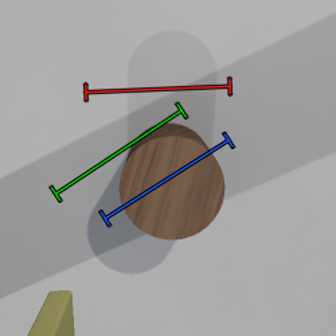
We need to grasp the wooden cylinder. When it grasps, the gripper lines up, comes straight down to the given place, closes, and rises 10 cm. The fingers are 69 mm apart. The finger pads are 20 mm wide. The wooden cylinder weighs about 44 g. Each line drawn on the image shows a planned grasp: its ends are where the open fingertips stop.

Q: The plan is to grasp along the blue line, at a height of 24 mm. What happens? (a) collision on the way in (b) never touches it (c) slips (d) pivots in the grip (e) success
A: e
